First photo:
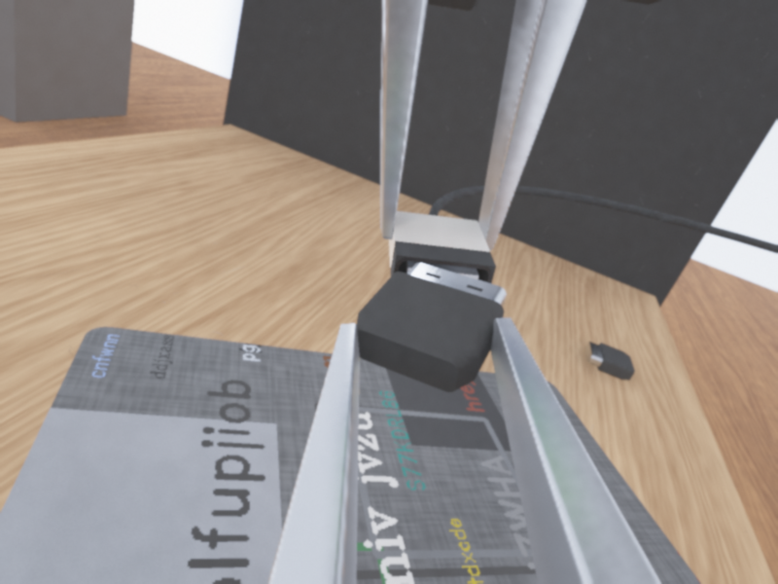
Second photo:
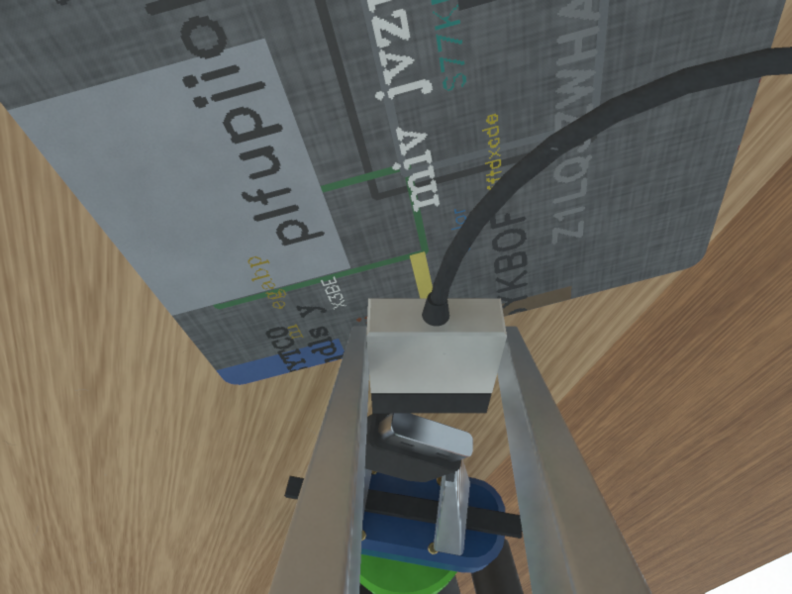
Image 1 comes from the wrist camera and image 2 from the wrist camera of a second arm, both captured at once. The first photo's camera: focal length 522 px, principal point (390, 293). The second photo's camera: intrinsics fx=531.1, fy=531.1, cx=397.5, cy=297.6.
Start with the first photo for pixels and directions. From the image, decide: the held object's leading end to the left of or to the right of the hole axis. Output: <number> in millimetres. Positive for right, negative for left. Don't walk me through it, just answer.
3.7

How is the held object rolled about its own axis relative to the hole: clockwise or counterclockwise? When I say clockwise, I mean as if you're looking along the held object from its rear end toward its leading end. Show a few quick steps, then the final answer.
Across its leading end, its midline runs from (413, 271) to (505, 299)
Matched to the hole, that would run from (414, 267) to (504, 302)
So it's rolled about 6° counterclockwise
Answer: counterclockwise

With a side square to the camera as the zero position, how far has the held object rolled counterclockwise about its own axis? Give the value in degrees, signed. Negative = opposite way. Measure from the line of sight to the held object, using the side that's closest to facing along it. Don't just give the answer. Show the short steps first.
Across its leading end, its midline runs from (413, 271) to (505, 299)
Square to the camera, that would run from (418, 256) to (498, 313)
So it's rolled about 23° counterclockwise
Answer: 23

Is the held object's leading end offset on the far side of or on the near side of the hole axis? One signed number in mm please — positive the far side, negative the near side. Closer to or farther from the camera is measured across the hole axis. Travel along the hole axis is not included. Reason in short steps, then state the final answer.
The first photo: leading end at (458, 284), hole at (443, 276)
The second photo: leading end at (433, 433), hole at (428, 395)
Let g be the gap along the axis, d the offset away from the first photo's camera, and s the offset to the right in the first photo
s ≈ 3.7 mm
In the first photo it looks 3.3 mm out along the axis: 0.5 g + 0.87 d - 0.02 s = 3.3
In the second photo it looks 10.8 mm out along the axis: 0.5 g - 0.83 d + 0.25 s = 10.8
Solving: g = 13.4 mm, d = -3.8 mm
Answer: -3.8

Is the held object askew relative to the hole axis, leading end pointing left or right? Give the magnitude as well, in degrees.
right, 29°

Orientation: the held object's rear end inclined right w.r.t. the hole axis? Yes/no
no

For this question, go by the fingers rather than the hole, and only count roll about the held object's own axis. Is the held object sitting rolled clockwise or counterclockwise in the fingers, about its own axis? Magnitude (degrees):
clockwise, 3°
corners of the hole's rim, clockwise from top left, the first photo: (400, 259), (490, 270), (484, 292), (396, 282)
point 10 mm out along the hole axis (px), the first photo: (446, 292)
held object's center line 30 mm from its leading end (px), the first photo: (412, 348)
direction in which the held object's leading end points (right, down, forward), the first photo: [0.46, -0.54, 0.71]
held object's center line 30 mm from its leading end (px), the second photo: (388, 455)
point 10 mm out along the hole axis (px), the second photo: (427, 412)
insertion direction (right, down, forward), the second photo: [0.00, -0.65, -0.76]
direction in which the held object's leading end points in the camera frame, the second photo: [0.47, -0.44, -0.77]
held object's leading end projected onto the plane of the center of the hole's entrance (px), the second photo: (436, 411)
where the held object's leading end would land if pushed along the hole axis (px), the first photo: (452, 263)

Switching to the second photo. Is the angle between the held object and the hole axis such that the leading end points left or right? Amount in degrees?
right, 29°

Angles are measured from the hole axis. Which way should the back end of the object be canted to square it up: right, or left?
It should be canted right.
